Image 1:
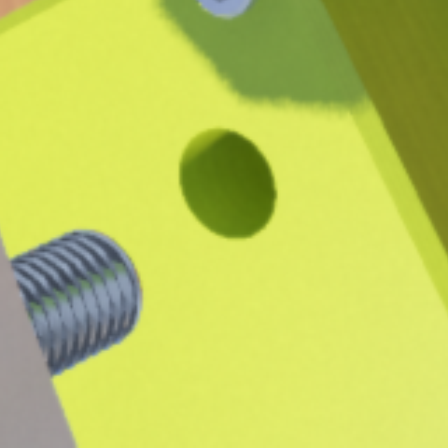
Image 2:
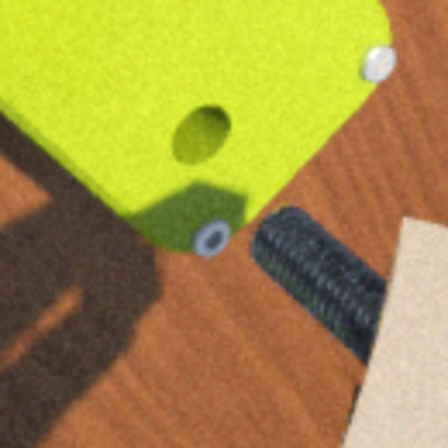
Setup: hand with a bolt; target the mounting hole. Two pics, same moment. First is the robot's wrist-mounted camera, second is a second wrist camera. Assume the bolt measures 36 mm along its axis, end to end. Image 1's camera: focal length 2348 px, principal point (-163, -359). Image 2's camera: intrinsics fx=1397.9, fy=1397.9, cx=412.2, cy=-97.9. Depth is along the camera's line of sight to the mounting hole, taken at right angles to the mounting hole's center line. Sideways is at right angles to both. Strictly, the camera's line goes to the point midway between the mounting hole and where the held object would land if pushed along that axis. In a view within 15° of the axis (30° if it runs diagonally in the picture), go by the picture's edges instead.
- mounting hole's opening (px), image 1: (226, 183)
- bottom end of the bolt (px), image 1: (97, 285)
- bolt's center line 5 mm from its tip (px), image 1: (52, 306)
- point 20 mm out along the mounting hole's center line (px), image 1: (74, 257)
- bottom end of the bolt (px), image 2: (277, 234)
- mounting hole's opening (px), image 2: (201, 135)
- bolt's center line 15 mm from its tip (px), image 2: (360, 308)
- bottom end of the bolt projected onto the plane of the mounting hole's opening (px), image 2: (179, 139)
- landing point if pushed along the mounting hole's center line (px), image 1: (262, 201)
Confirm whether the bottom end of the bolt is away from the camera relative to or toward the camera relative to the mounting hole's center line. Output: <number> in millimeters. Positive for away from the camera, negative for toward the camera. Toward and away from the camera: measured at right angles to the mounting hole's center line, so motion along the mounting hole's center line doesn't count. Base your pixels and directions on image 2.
-2.2
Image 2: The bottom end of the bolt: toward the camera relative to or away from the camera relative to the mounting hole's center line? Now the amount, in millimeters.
toward, 2.2 mm
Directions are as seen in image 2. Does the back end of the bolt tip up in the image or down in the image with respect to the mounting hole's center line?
up
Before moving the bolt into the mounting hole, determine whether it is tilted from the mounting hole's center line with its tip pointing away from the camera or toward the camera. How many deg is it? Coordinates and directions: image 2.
0 degrees
